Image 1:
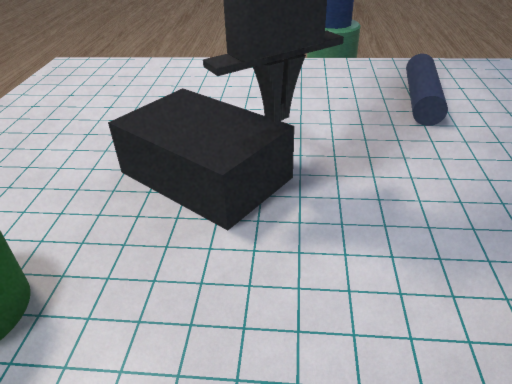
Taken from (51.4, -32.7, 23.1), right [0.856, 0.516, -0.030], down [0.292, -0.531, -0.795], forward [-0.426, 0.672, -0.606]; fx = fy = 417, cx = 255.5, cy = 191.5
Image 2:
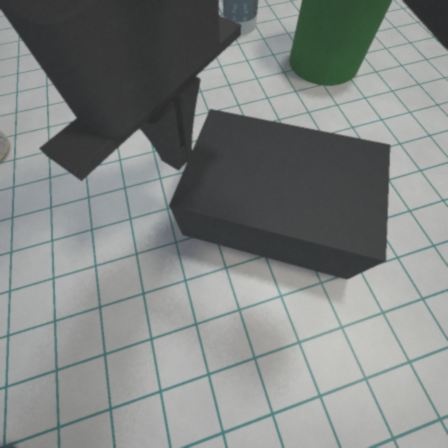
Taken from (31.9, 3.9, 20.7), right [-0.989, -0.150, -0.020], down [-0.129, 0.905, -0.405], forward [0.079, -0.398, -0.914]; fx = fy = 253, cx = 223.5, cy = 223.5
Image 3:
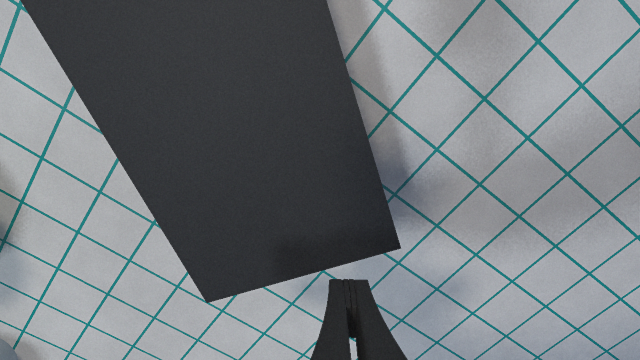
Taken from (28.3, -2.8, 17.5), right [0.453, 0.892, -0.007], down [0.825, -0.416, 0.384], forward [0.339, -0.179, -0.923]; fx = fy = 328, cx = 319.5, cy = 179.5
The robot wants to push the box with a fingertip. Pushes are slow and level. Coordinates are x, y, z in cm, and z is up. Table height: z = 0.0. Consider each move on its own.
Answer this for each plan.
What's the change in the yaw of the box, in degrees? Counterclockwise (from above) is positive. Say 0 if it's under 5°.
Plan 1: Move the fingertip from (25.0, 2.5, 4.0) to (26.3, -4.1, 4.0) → 13
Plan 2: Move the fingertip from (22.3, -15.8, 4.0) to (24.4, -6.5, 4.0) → -28
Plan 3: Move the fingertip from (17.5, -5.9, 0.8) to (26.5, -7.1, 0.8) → 0
